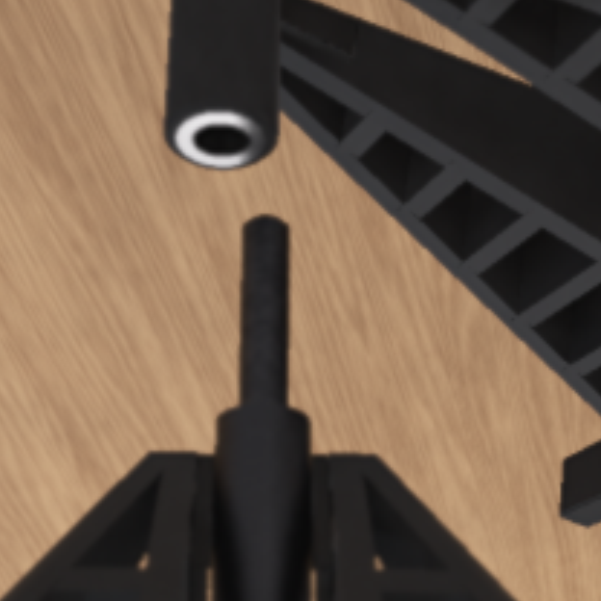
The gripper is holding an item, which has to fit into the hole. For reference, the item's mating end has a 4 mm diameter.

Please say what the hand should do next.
Shift the item 4 mm left and 9 mm towards the camera. Then push it straight in.
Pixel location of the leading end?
(265, 223)
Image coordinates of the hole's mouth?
(221, 139)
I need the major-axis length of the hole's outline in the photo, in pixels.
60 px
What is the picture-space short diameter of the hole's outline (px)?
35 px
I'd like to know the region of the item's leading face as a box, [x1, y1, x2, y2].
[249, 214, 282, 232]
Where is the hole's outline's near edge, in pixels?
(221, 121)
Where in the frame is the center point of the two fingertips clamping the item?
(262, 473)
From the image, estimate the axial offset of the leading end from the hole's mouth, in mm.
2 mm
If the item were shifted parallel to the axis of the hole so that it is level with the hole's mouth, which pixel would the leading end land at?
(266, 207)
